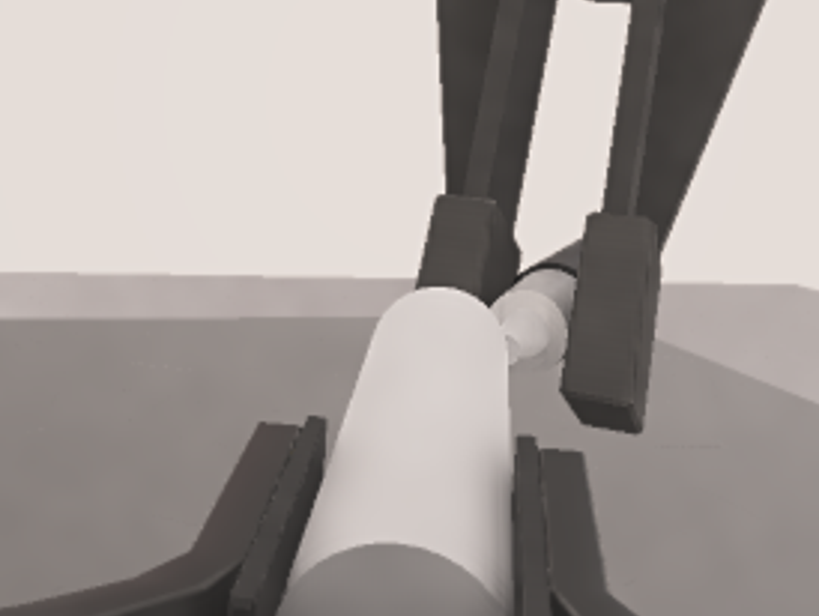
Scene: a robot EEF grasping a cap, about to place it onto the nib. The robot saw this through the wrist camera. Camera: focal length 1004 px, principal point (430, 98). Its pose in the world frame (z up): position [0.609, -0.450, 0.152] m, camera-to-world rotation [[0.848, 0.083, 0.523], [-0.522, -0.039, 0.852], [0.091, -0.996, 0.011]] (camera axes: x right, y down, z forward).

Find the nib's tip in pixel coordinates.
(505, 349)
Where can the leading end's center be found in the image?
(439, 352)
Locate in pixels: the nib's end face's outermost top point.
(505, 334)
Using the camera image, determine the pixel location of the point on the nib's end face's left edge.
(490, 349)
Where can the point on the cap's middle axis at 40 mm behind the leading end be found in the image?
(401, 595)
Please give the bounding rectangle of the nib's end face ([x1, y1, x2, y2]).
[490, 334, 520, 365]
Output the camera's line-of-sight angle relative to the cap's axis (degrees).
21°
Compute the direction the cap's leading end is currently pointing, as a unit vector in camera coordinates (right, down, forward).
[0.07, -0.12, 0.99]
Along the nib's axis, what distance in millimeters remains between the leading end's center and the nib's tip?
5.3 mm
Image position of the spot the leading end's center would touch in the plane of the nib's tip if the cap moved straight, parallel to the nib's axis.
(454, 342)
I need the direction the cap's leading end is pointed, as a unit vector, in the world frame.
[0.56, 0.81, 0.13]
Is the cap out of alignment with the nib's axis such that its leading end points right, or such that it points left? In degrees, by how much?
left, 14°
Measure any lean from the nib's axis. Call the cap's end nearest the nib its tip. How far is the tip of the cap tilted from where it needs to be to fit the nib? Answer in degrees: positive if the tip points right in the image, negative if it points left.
-14°
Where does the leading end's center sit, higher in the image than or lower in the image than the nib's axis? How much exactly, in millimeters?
higher, 0.5 mm
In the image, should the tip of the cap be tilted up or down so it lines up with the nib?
down
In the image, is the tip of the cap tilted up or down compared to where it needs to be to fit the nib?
up
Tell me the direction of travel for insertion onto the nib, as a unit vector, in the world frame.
[0.76, 0.65, 0.00]
